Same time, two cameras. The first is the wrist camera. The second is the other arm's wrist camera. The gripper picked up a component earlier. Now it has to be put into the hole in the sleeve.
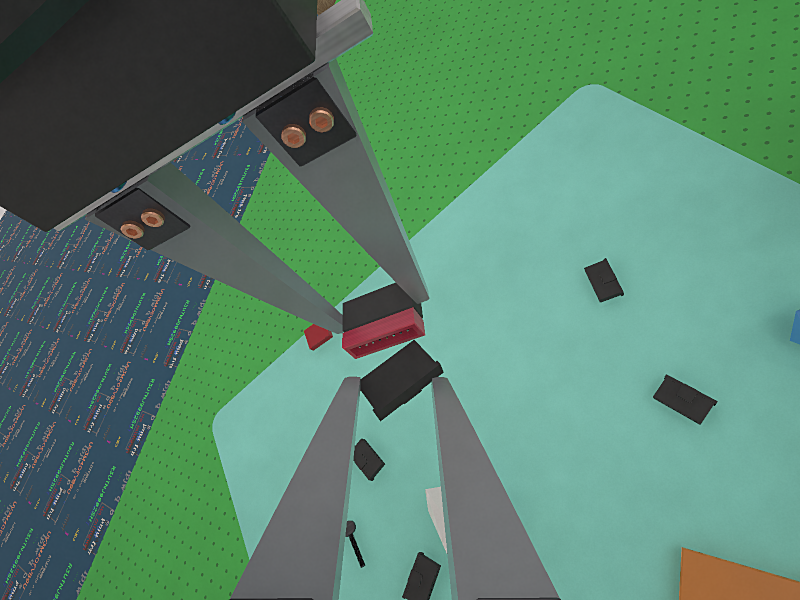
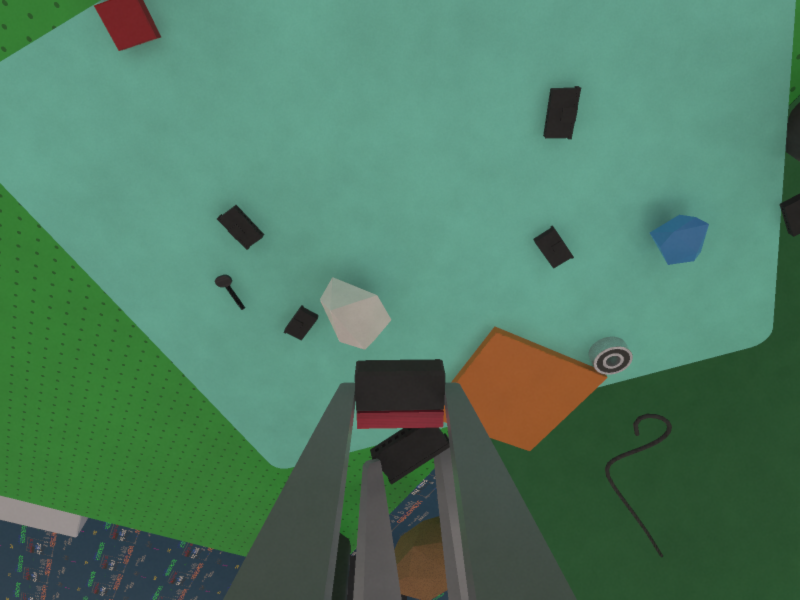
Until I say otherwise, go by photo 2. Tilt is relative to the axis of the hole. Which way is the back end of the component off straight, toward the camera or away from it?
Away from the camera, by 4°.
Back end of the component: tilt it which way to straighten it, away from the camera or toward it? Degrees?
Toward the camera, 4°
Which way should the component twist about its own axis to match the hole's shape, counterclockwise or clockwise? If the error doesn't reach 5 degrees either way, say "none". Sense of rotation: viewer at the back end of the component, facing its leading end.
counterclockwise
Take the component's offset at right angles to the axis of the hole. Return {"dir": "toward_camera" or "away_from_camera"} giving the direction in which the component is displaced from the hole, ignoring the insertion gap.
{"dir": "away_from_camera"}
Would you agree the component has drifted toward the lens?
No
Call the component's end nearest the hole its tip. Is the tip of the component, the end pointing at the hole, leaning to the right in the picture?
No
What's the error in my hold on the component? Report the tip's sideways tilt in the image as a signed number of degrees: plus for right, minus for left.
-30°
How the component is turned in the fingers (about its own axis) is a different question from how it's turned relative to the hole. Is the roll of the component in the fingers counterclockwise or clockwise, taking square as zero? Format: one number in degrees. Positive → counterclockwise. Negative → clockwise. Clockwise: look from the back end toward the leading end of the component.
20
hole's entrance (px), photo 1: x=383, y=342
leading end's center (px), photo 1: x=387, y=364
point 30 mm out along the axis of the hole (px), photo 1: x=387, y=415
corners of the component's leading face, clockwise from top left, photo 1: x=355, y=382, x=413, y=339, x=417, y=347, x=360, y=390
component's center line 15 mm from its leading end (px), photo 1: x=409, y=390
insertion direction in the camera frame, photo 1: [-0.07, -0.77, 0.63]
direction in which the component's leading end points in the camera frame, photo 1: [-0.54, -0.52, 0.66]
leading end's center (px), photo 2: x=399, y=435
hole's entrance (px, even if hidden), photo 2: x=399, y=420
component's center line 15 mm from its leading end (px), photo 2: x=418, y=458
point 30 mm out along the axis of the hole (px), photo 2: x=400, y=480
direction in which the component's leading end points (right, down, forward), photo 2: [-0.50, -0.76, -0.42]
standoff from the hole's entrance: 8.8 mm
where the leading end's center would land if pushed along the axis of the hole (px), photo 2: x=399, y=416
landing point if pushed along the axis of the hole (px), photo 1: x=385, y=344
